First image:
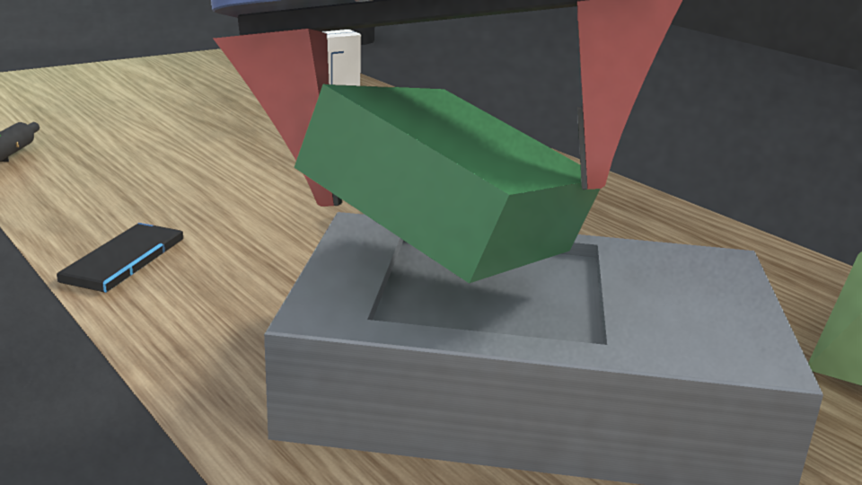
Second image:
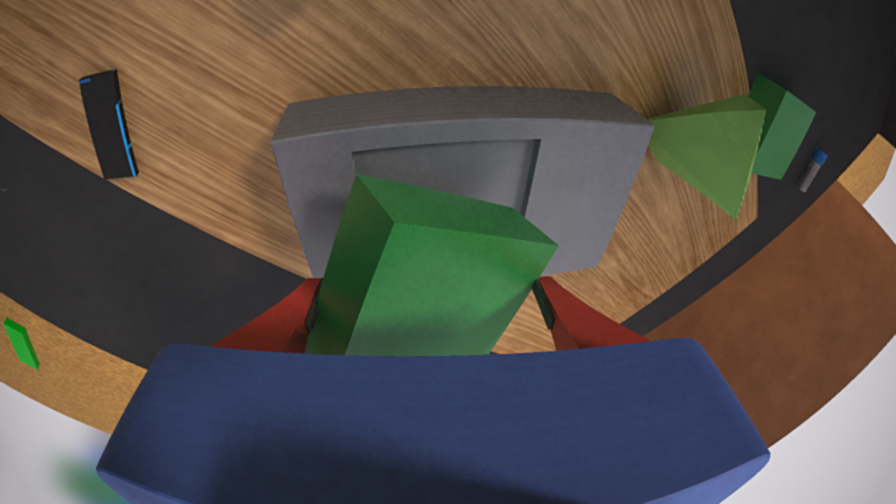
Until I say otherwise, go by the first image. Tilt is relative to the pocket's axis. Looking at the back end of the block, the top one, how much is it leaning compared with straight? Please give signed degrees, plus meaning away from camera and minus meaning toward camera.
+3°
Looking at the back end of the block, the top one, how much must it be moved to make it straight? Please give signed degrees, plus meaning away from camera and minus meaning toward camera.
-3°
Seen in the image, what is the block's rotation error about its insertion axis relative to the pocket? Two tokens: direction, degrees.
clockwise 28
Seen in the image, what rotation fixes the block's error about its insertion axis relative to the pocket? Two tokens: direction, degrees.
anticlockwise 28
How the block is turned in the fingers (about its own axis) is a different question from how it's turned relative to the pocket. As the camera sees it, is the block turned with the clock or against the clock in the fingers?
with
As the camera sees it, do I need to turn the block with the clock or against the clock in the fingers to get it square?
against
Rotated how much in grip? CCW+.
-26°
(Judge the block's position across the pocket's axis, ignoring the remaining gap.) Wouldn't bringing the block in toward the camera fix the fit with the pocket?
No
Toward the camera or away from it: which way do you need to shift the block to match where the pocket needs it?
Away
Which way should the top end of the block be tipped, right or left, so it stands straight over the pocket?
It should be tipped left.
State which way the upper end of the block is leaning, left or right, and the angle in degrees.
Right, 19 degrees
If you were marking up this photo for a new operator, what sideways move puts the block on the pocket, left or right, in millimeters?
Right, 16.6 mm
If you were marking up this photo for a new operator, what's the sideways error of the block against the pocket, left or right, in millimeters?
Left, 16.6 mm
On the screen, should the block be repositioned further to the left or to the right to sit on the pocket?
It should be repositioned further to the right.
